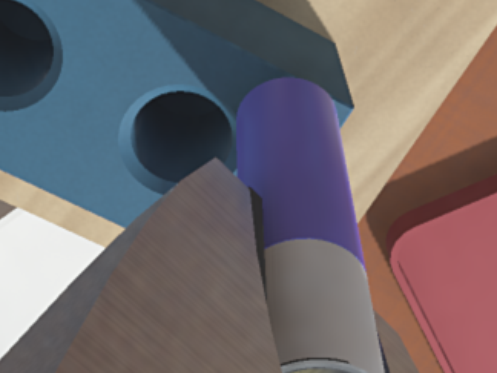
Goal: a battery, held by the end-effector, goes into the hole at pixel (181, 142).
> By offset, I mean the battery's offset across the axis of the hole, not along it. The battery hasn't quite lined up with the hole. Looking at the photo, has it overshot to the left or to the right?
It has overshot to the right.
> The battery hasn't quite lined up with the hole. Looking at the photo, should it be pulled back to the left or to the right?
It should be pulled back to the left.
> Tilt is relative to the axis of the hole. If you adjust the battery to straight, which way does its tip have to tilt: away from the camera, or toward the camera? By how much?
Away from the camera, 10 degrees
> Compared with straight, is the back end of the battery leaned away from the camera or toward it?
Away from the camera
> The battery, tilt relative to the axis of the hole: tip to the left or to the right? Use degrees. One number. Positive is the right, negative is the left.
-1
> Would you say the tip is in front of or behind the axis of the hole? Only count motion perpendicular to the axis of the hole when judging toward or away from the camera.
in front
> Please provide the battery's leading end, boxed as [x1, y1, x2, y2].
[236, 76, 336, 159]
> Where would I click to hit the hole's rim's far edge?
(181, 188)
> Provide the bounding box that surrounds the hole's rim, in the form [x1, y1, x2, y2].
[129, 95, 232, 187]
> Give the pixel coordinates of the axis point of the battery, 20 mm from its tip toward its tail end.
(295, 210)
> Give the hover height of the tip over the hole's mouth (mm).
2.5 mm
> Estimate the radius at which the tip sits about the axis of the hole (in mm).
16.0 mm
